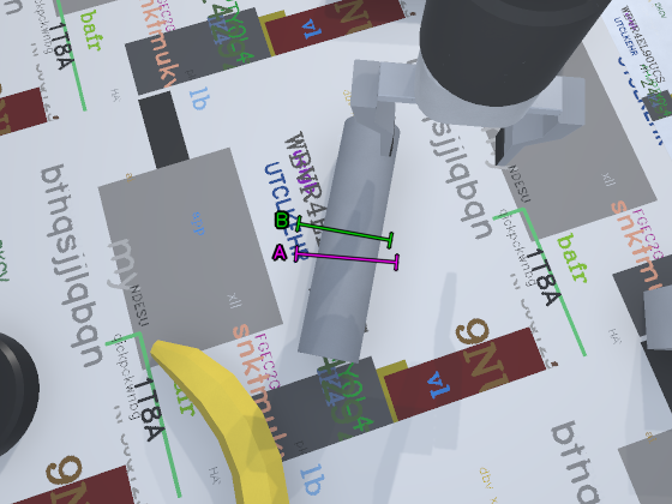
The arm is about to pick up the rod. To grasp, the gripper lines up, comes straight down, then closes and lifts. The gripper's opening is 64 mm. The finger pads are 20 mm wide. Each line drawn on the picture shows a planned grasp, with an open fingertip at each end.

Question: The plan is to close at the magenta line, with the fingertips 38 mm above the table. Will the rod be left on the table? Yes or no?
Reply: Yes
